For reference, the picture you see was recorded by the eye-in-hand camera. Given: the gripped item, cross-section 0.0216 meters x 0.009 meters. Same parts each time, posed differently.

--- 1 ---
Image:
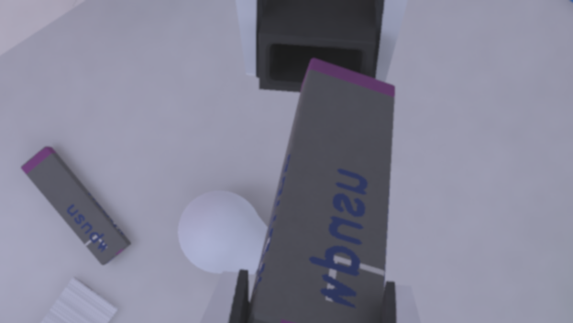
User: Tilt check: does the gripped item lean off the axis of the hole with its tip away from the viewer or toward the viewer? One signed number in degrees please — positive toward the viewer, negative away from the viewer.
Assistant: 1
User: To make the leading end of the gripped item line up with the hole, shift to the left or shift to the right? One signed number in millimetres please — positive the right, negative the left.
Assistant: -8.5
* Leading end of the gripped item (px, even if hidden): x=348, y=85
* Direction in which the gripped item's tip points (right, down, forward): [0.12, -0.68, 0.72]

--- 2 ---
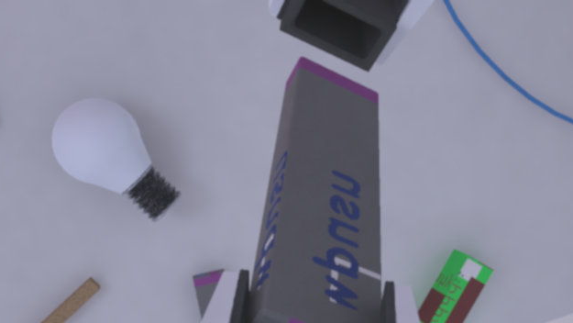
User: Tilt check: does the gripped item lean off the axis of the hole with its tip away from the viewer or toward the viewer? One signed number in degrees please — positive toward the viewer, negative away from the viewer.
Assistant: -2
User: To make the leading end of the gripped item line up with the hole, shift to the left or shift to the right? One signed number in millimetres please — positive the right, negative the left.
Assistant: 1.0
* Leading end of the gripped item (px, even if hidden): x=332, y=87
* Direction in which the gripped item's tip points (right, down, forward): [0.06, -0.68, 0.73]

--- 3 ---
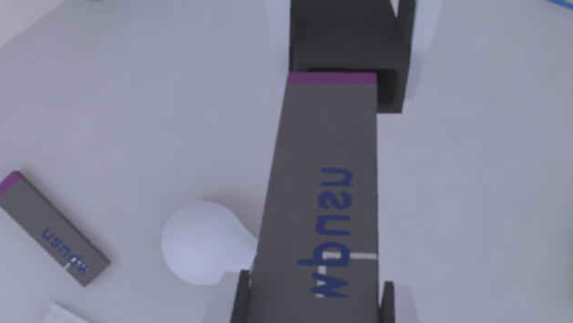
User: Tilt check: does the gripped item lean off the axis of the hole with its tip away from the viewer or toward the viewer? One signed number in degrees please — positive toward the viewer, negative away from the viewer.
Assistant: -2
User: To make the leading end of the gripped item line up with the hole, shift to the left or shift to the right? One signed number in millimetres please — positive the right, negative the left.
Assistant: 4.7
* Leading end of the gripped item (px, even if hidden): x=331, y=87
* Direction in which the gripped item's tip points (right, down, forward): [0.06, -0.68, 0.73]

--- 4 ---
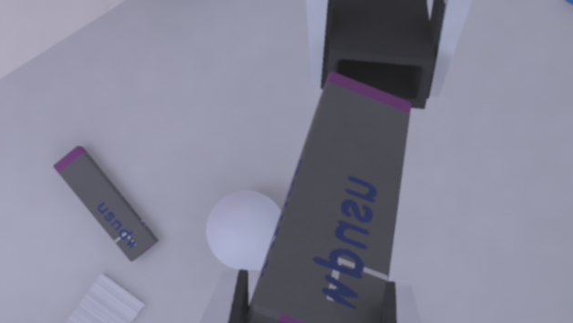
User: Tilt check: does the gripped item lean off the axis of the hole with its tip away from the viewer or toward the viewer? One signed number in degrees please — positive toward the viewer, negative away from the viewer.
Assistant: -3
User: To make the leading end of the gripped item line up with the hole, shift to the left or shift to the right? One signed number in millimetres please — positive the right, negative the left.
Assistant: 3.4
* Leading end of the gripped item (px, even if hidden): x=365, y=100
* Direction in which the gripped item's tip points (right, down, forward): [0.17, -0.64, 0.75]

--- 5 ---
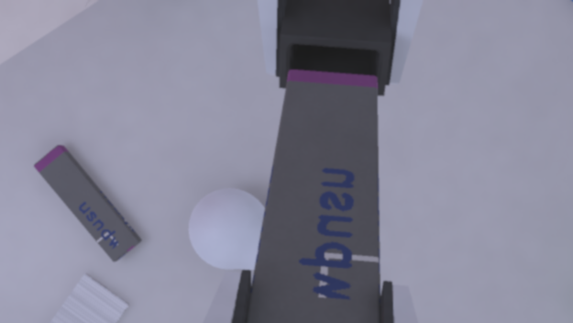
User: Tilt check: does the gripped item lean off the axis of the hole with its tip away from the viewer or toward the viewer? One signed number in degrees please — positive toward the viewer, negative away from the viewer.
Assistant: 0
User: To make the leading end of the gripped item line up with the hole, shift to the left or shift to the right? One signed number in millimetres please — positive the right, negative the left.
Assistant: 0.0
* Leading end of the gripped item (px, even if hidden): x=332, y=87
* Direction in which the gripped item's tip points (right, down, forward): [0.06, -0.68, 0.73]

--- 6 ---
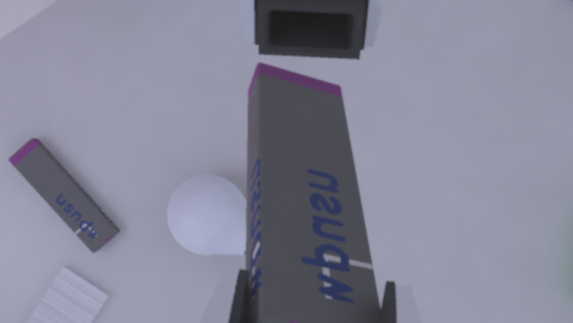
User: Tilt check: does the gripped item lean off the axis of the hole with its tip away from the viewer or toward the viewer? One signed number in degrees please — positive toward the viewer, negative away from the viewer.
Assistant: 0
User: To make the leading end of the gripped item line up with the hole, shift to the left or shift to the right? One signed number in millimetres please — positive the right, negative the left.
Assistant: 3.5
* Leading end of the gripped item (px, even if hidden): x=294, y=88
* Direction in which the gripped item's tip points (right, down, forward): [-0.06, -0.68, 0.73]

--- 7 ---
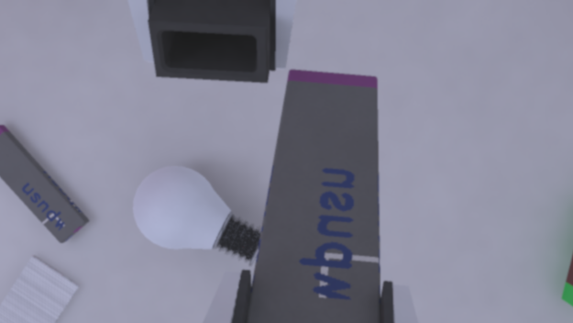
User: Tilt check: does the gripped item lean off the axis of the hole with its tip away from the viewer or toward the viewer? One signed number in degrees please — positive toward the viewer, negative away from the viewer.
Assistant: -3
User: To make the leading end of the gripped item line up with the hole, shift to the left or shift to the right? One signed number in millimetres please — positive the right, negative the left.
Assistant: -30.6
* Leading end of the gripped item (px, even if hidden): x=332, y=87
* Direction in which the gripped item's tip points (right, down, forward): [0.06, -0.68, 0.73]

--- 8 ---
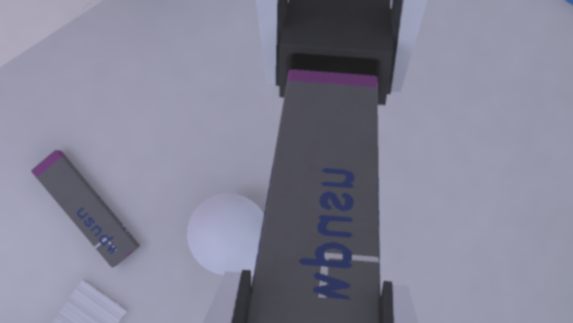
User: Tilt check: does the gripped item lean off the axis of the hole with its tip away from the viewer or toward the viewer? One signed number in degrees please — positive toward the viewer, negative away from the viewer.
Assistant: 0
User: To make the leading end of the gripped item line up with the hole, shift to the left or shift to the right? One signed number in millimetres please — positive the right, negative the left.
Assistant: 0.4
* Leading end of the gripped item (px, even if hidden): x=332, y=87
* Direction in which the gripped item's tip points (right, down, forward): [0.06, -0.68, 0.73]
